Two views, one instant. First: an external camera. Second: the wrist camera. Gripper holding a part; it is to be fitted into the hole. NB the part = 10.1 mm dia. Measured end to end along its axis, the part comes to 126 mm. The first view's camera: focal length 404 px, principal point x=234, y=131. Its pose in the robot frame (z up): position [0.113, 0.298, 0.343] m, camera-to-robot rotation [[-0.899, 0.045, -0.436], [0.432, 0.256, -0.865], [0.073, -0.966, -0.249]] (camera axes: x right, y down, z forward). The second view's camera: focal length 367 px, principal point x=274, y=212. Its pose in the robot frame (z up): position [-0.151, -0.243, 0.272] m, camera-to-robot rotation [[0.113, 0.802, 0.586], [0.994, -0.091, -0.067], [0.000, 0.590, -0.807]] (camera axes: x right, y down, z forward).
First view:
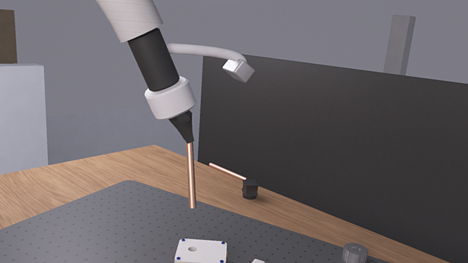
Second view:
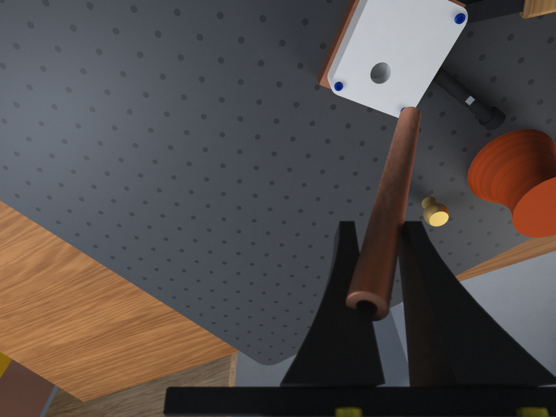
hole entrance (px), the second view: x=380, y=73
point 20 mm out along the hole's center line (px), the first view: x=193, y=236
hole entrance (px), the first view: x=192, y=249
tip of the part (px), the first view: x=192, y=207
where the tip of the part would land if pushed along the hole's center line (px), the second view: x=379, y=78
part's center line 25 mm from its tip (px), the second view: x=405, y=136
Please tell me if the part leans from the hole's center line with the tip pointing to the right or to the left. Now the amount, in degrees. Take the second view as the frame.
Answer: 21.1° right
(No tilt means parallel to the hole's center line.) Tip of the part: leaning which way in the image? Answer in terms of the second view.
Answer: Right
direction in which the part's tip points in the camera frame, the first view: [0.06, 0.99, -0.09]
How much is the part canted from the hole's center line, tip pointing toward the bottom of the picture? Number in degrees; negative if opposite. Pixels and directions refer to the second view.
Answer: -0.6
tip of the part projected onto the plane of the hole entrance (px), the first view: x=190, y=249
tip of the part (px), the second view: x=410, y=116
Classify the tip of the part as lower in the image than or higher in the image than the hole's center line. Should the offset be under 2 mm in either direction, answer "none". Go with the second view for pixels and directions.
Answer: lower
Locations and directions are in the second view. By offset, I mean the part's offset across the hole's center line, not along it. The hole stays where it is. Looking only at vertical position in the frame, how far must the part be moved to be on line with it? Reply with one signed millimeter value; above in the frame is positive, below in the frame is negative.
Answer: +3.1 mm
